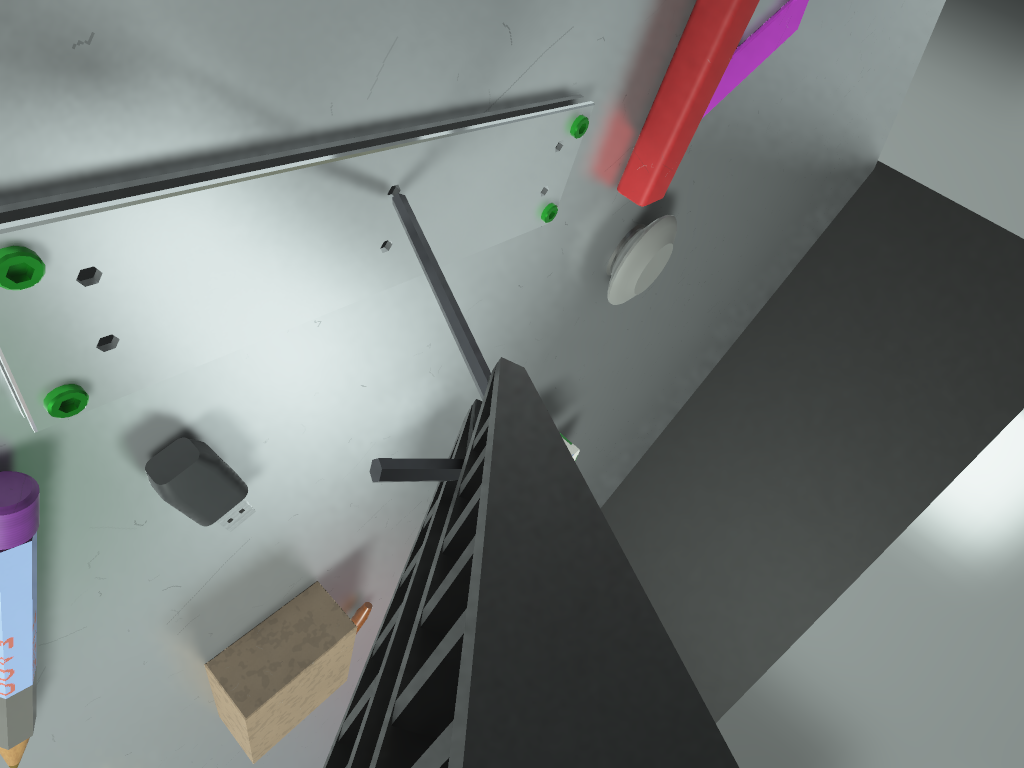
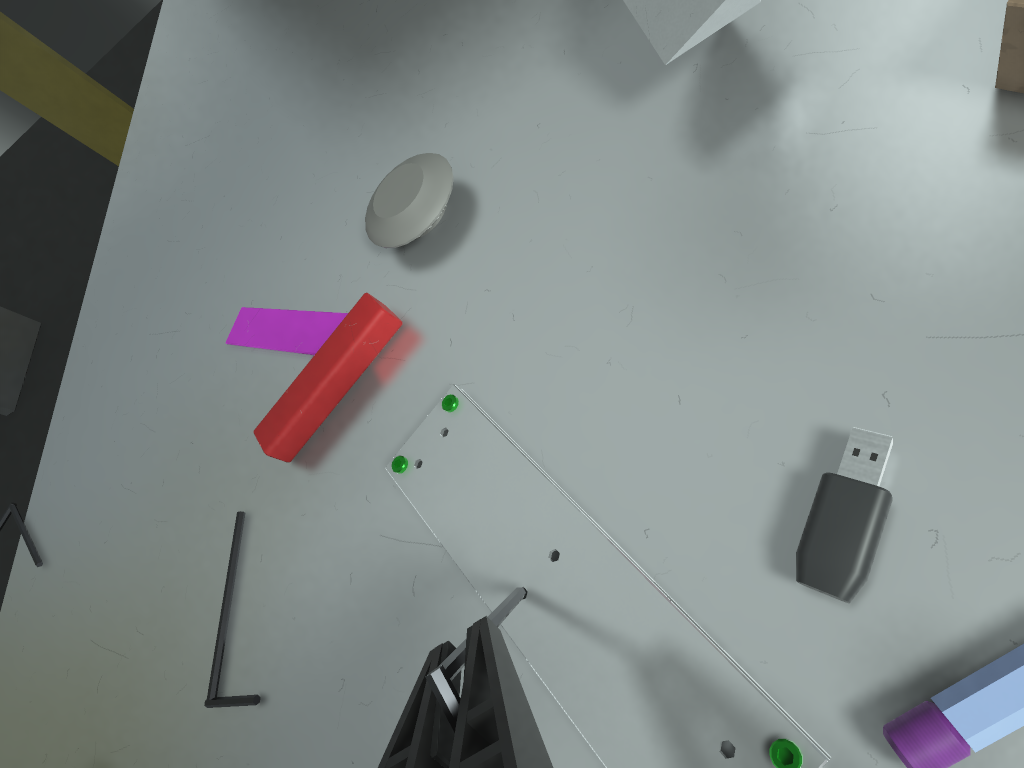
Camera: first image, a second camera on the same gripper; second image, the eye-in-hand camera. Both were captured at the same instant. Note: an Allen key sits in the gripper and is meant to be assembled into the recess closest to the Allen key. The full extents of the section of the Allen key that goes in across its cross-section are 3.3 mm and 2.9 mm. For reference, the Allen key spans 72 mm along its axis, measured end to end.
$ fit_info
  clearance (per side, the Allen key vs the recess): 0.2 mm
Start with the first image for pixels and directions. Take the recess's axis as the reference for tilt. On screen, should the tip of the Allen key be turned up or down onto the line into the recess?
down

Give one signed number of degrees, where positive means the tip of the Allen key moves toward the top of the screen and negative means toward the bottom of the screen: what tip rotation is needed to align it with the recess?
-17

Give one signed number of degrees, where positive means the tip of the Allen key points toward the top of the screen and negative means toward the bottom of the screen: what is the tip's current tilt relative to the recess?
17

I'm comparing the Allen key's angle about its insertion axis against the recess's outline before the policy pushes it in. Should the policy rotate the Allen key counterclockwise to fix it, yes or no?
Yes.

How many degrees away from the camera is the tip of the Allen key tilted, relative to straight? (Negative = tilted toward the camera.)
19°

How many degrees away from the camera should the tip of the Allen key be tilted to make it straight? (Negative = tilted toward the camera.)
-19°

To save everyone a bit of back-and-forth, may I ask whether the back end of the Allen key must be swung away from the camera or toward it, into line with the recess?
Away
